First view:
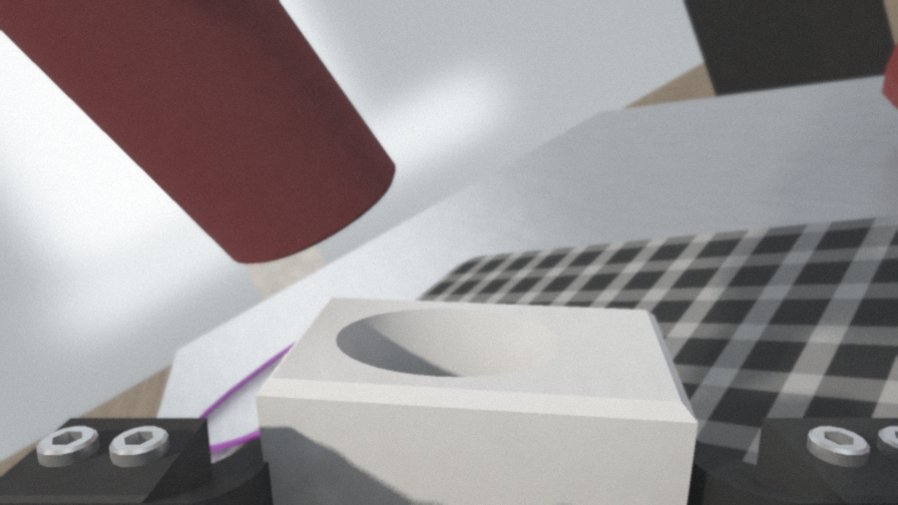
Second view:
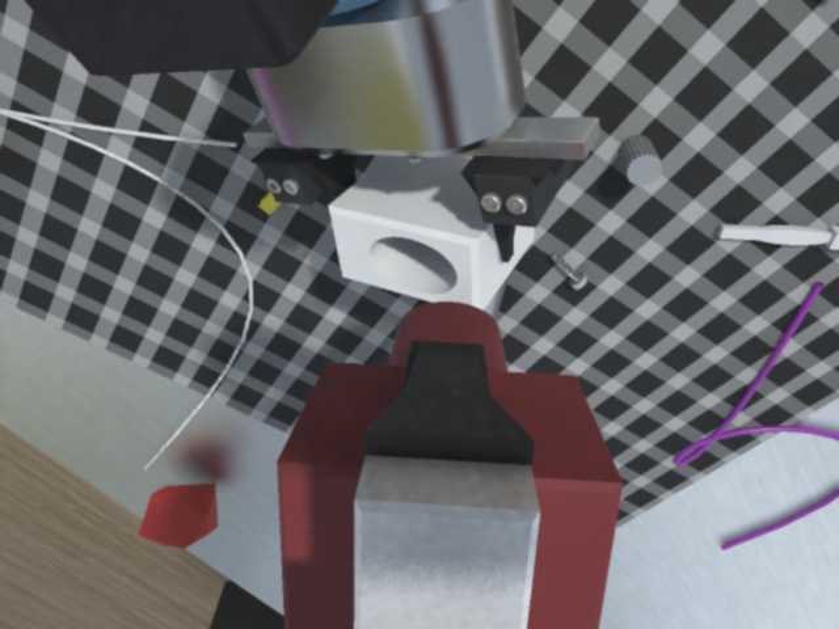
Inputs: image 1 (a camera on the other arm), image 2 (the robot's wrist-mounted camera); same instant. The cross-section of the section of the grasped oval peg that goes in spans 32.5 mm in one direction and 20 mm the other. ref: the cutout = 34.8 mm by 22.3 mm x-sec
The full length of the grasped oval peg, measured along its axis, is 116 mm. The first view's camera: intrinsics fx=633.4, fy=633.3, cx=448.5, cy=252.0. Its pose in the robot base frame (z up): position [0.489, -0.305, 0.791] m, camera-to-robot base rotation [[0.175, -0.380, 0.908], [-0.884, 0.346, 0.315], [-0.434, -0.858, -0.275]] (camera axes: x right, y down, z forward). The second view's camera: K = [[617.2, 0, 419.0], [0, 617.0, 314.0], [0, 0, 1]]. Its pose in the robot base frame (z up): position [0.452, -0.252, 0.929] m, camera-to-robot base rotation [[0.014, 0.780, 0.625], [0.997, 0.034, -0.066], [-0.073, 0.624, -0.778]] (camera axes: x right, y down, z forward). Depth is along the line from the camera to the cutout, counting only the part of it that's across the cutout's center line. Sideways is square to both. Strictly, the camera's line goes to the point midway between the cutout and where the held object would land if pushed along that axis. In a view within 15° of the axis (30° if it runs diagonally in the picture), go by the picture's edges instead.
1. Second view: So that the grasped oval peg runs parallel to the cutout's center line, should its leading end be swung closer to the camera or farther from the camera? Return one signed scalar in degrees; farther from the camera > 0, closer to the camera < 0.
-33.0

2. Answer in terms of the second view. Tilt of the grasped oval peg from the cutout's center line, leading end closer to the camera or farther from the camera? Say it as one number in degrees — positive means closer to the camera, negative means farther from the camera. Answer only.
-33.0

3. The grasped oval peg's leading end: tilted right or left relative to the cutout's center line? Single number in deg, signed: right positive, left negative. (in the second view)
-9.1

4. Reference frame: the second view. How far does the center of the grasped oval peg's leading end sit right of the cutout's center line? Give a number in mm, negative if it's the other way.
+23

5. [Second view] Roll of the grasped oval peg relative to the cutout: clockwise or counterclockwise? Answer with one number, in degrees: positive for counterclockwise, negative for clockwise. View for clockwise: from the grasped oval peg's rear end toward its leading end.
-0.5

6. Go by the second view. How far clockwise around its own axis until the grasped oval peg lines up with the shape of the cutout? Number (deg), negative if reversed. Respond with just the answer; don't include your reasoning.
-0.5
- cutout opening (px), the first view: (447,339)
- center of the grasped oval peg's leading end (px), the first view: (314,215)
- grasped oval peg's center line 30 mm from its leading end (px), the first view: (179,57)
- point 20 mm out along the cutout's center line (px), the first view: (445,213)
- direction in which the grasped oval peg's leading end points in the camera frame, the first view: [0.48, 0.67, 0.56]
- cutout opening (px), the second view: (412,265)
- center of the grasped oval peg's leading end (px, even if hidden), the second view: (448,330)
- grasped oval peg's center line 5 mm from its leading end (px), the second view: (448,335)
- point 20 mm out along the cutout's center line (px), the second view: (381,299)
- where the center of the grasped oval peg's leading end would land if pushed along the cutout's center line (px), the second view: (471,299)
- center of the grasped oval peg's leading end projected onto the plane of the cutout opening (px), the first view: (322,311)

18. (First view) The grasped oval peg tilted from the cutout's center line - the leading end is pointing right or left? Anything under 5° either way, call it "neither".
right

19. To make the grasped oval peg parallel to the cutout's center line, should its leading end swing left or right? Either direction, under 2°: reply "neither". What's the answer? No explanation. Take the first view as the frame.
left
